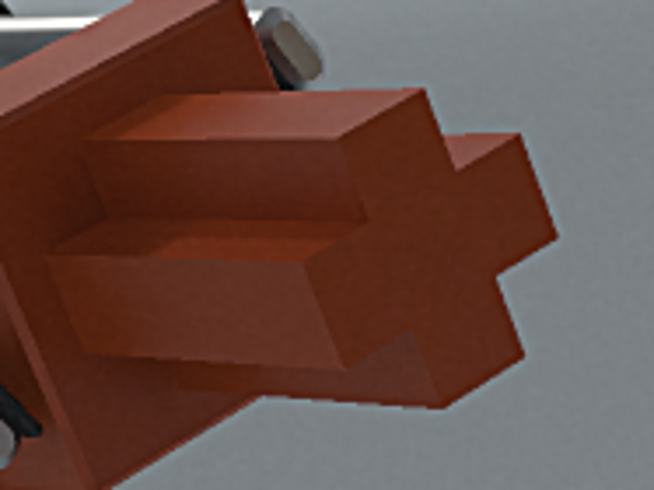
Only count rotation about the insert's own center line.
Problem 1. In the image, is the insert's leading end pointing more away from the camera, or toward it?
toward
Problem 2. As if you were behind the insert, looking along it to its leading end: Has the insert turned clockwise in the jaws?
no
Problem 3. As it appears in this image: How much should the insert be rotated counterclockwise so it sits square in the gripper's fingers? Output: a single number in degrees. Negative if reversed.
20
